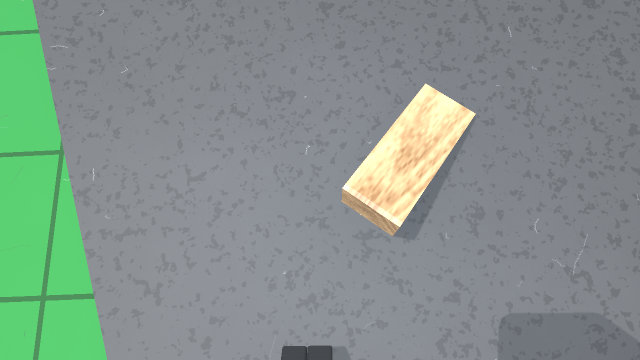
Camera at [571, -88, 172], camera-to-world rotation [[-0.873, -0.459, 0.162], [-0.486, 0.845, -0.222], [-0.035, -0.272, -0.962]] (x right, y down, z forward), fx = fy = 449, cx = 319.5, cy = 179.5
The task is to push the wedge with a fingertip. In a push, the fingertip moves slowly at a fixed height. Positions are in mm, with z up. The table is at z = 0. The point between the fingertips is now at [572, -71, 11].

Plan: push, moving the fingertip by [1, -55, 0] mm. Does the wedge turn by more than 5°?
No

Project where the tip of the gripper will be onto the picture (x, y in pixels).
[379, 211]

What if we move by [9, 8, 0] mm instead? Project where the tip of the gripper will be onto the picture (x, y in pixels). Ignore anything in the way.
[273, 359]
